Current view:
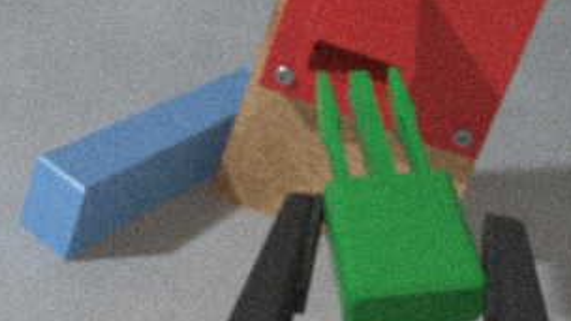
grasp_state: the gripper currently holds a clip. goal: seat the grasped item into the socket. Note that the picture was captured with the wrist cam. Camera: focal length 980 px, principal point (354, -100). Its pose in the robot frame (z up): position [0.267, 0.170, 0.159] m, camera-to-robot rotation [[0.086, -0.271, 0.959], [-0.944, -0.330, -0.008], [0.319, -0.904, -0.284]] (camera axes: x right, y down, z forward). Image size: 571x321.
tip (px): (356, 83)
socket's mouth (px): (353, 69)
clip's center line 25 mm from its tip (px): (382, 179)
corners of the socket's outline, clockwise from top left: (316, 38), (402, 68), (390, 100), (304, 70)
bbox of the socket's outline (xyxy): [304, 38, 402, 100]
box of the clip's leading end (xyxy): [316, 67, 397, 99]
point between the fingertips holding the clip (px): (403, 214)
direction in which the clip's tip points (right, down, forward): [-0.16, -0.46, 0.87]
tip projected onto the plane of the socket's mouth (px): (360, 64)
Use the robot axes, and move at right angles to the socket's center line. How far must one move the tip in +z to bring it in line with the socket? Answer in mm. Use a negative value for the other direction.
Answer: -1.5
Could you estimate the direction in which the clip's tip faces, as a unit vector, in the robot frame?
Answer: [0.95, 0.30, 0.12]
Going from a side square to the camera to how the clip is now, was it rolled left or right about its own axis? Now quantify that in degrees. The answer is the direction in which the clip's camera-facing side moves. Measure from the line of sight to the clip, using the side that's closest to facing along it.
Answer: 15.2° right
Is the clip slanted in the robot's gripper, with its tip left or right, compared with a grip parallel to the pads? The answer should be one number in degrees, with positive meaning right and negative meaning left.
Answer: -15.9
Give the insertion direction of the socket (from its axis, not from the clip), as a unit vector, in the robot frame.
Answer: [1.00, 0.00, 0.00]
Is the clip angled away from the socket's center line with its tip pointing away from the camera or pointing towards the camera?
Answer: towards
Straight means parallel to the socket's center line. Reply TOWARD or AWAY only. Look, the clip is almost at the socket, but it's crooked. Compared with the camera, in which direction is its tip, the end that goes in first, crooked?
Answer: TOWARD
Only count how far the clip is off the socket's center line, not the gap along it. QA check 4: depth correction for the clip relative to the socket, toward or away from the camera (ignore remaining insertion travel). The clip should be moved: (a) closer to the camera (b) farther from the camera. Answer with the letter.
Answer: b
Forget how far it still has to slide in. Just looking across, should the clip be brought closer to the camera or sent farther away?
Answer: farther away
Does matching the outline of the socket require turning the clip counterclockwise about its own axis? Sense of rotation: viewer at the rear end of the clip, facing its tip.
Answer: no
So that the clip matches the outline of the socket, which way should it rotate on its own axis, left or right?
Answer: right
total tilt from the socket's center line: 18.8°
